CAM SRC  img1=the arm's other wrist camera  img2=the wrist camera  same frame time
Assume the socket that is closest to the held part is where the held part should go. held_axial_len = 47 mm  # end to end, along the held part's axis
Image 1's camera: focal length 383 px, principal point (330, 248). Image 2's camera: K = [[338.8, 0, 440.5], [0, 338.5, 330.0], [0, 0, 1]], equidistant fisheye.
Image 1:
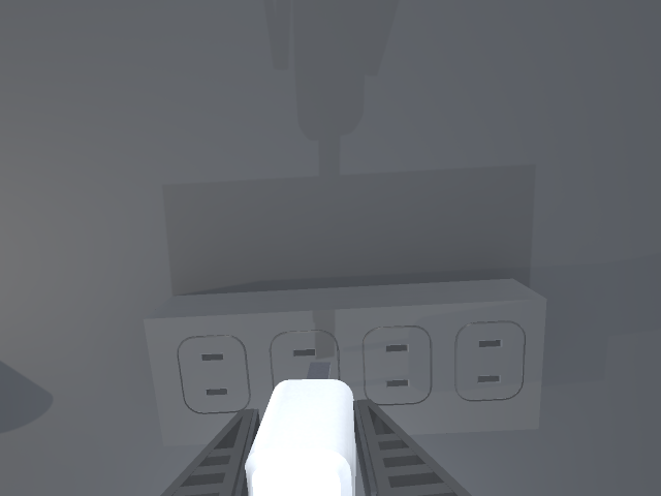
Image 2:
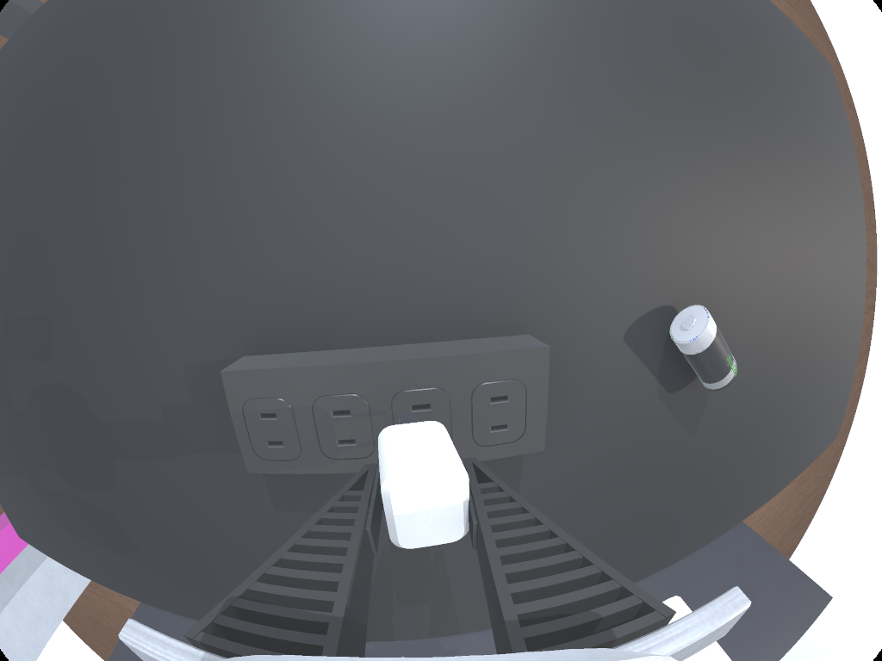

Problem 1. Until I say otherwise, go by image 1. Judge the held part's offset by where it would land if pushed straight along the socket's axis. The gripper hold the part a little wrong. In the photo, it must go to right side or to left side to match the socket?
Left side
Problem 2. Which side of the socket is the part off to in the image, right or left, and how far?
Right, 6 mm
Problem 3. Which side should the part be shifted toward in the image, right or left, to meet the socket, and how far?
Left, 6 mm
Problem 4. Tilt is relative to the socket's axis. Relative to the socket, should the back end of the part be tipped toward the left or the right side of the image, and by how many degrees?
Toward the right side, 4 degrees
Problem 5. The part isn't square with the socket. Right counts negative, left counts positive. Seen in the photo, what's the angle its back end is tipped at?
4°
